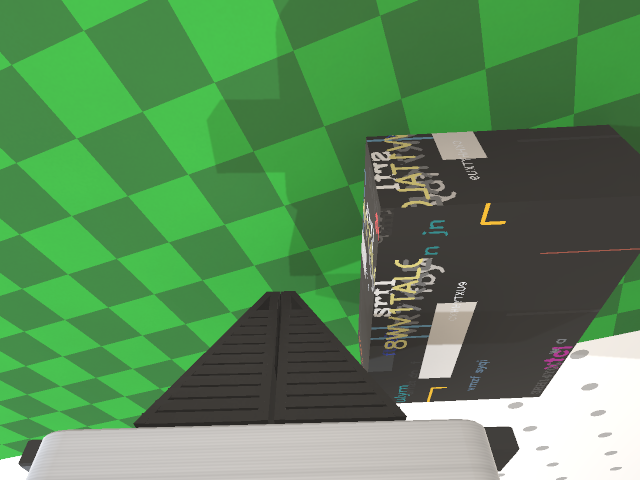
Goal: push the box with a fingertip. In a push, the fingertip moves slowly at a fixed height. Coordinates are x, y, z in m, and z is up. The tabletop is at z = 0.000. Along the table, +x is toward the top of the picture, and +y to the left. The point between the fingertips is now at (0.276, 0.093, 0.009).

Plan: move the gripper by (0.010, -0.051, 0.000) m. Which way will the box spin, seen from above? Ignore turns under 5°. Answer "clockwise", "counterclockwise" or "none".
none

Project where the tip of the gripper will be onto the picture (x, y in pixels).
(441, 279)

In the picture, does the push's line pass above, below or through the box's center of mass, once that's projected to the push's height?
Through it
